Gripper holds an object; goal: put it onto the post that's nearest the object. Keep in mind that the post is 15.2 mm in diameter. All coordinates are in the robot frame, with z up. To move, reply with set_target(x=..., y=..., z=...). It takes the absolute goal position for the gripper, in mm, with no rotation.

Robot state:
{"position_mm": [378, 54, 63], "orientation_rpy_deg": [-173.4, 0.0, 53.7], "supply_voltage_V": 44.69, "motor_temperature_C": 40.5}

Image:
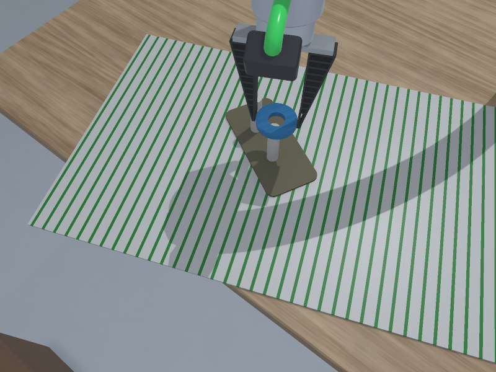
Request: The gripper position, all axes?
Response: [378, 54, 63]
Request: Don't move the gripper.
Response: set_target(x=378, y=54, z=63)
